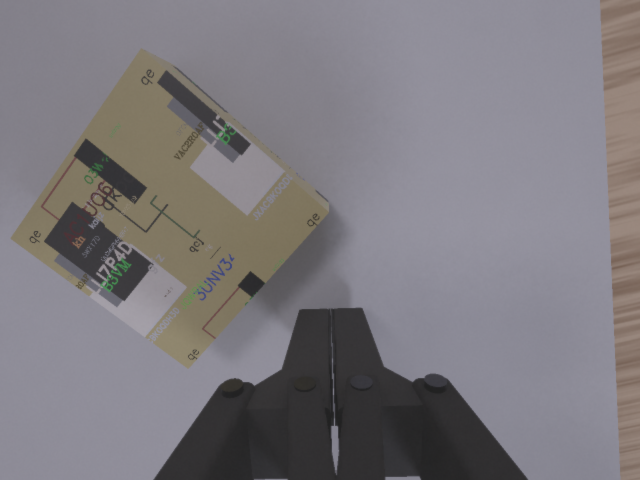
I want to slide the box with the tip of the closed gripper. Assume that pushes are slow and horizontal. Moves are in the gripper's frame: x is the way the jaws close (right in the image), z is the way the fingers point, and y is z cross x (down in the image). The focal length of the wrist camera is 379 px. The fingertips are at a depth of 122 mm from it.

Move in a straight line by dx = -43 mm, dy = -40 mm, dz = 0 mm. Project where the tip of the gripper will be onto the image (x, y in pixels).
(184, 216)

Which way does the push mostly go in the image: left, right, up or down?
left

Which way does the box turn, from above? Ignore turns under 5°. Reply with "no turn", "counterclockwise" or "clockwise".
no turn

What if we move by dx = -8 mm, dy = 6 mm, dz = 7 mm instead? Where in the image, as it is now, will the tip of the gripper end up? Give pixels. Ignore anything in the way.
(308, 340)

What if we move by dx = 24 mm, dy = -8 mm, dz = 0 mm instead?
(407, 307)

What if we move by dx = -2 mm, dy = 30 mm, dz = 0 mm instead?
(327, 413)
